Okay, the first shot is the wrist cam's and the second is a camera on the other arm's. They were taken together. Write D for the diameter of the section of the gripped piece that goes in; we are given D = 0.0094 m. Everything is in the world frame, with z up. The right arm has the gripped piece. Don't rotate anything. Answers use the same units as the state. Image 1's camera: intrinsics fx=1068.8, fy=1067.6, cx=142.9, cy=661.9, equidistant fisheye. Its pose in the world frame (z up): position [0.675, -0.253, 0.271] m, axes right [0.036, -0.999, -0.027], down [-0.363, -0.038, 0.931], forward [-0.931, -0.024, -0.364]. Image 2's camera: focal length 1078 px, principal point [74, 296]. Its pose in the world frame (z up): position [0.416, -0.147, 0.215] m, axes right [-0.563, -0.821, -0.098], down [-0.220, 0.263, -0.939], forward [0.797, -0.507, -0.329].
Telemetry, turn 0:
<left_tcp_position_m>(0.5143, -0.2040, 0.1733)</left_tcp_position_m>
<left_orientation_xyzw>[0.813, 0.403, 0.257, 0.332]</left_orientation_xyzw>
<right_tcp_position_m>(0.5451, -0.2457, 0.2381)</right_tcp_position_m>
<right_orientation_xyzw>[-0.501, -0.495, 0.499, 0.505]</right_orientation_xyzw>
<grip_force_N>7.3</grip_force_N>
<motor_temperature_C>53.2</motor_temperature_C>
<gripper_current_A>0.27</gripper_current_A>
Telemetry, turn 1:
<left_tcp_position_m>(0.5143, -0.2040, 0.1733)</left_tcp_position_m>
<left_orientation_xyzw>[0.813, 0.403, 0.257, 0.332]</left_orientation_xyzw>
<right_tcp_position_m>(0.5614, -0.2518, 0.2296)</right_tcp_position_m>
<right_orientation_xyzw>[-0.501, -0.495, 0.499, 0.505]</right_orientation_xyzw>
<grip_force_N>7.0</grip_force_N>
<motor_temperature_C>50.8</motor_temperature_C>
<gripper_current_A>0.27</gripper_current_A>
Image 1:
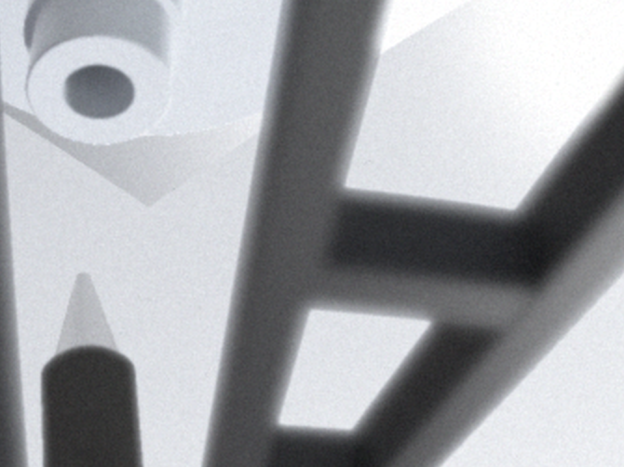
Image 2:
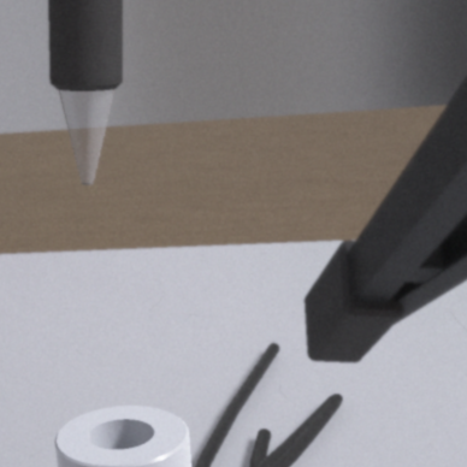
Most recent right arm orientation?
[-0.501, -0.495, 0.499, 0.505]

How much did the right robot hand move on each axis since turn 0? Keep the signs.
(0.0163, -0.0061, -0.0085)

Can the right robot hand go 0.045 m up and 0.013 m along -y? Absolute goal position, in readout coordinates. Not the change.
(0.5614, -0.2648, 0.2746)

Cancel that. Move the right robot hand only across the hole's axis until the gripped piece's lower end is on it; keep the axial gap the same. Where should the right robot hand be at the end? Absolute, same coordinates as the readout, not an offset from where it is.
(0.5578, -0.2515, 0.2296)
